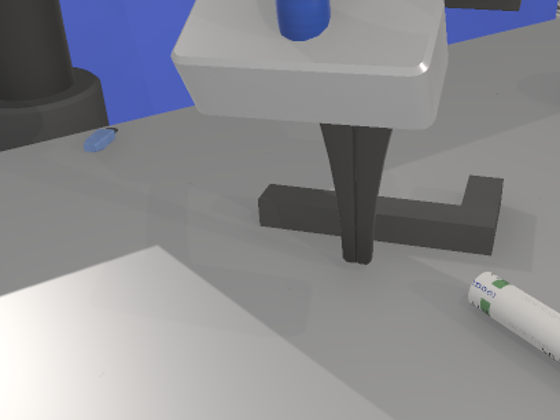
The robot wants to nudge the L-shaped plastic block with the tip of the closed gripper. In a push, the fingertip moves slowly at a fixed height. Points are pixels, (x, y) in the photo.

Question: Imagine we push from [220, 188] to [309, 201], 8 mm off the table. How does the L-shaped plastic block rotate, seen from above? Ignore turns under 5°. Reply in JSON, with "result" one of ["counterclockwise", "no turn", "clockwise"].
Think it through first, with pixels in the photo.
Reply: In the photo, it goes mostly right.
The center of mass is at [399, 215].
The push's line passes through the center of mass.
Pushing right, through the center of mass, slides it with almost no turn.
Answer: {"result": "no turn"}
